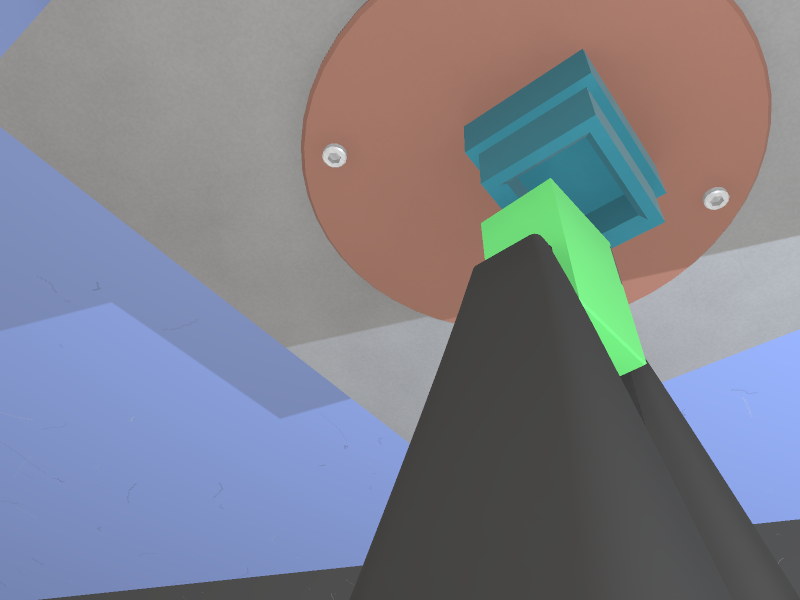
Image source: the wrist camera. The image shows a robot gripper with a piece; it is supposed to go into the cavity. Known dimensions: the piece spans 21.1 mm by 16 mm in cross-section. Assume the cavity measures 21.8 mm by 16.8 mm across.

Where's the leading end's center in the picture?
(545, 231)

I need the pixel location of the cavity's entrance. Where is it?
(574, 203)

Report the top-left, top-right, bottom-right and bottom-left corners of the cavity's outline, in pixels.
(507, 187), (586, 140), (639, 218), (563, 257)

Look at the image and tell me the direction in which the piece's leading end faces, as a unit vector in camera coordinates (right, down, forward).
[0.01, -0.72, 0.70]

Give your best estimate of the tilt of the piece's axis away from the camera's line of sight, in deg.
42

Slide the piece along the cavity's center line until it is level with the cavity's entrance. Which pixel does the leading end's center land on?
(544, 224)

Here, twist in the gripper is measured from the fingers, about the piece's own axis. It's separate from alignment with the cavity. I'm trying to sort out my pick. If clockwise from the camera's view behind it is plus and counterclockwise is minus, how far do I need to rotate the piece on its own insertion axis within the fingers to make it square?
2°

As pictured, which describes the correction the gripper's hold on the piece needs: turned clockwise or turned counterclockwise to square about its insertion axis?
It needs to be turned clockwise.

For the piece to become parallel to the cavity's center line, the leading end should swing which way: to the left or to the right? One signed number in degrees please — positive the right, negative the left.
1

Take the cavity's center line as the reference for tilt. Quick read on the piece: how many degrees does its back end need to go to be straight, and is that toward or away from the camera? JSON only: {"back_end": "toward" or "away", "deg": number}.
{"back_end": "toward", "deg": 3}

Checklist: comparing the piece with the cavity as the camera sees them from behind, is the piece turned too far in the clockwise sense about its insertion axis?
No

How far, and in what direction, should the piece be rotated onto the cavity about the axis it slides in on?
4 degrees clockwise

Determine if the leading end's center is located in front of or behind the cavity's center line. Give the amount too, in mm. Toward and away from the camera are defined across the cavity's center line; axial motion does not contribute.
3.4 mm behind

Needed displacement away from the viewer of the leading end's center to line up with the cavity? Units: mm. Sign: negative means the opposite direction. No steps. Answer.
-3.4

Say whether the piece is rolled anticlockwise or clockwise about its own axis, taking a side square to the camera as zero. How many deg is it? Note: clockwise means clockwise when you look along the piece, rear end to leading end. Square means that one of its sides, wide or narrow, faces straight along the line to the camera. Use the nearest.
25 degrees anticlockwise
